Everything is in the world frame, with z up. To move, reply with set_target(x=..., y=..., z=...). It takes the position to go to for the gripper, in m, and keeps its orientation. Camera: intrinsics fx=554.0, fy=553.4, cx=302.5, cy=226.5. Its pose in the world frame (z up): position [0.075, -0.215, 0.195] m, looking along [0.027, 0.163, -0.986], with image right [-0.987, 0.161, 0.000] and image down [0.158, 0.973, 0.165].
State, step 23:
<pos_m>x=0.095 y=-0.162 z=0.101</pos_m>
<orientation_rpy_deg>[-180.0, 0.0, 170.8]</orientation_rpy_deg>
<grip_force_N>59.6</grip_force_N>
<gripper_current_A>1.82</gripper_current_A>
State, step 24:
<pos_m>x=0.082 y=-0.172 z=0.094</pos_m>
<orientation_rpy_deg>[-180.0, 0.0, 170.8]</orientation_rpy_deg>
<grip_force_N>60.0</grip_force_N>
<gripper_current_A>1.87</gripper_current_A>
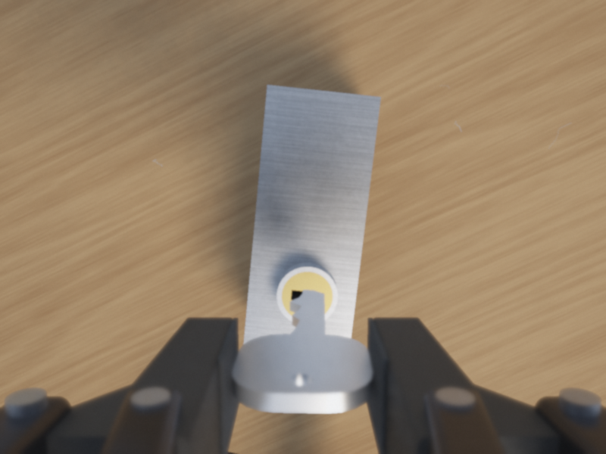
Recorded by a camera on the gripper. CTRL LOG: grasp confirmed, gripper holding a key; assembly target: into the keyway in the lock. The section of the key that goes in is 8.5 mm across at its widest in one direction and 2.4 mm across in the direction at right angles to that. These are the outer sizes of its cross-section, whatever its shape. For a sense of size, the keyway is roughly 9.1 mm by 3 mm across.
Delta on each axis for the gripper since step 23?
x=-0.013 y=-0.010 z=-0.007

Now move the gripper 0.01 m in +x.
set_target(x=0.092, y=-0.172, z=0.094)

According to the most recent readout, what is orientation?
[-180.0, 0.0, 170.8]
